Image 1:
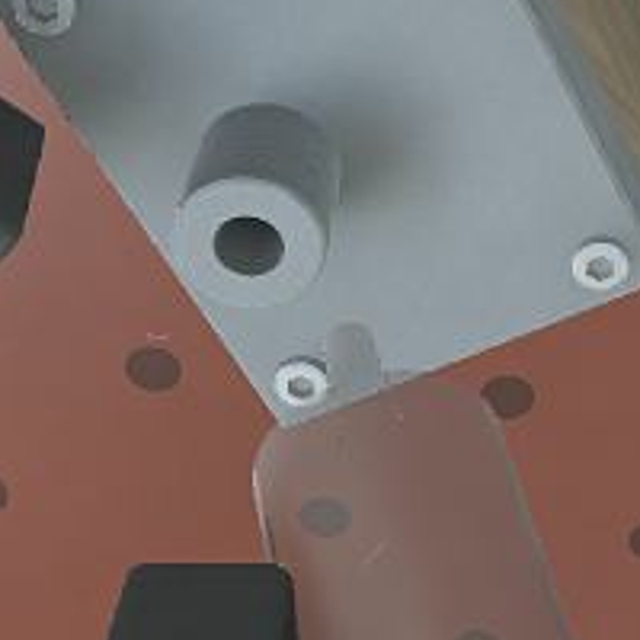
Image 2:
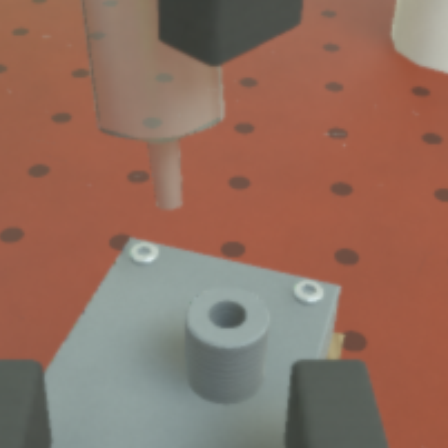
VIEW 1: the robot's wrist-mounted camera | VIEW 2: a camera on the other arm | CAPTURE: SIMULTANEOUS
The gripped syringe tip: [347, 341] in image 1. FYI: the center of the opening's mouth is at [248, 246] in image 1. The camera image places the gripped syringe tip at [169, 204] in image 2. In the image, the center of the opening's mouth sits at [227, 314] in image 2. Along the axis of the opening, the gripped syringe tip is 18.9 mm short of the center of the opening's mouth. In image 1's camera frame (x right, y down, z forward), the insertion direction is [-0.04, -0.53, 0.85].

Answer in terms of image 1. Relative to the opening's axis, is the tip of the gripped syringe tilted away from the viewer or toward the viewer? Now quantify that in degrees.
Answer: 5° toward

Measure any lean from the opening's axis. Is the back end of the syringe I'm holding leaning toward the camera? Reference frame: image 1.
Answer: No.

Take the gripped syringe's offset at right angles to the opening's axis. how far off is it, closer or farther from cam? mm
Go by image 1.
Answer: closer, 5.0 mm

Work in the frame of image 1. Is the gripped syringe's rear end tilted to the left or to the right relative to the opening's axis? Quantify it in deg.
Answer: 16° right
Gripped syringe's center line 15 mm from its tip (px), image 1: [382, 472]
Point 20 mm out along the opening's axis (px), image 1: [216, 375]
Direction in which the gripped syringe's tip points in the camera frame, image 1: [-0.28, -0.63, 0.73]
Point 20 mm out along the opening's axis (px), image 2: [231, 222]
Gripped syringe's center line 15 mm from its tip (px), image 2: [160, 112]
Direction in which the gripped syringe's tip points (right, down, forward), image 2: [0.07, 0.92, 0.40]
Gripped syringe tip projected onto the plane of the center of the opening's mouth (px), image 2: [171, 290]
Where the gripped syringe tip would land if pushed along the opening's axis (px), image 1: [364, 221]

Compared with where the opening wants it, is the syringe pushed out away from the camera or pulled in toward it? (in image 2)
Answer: Pushed out
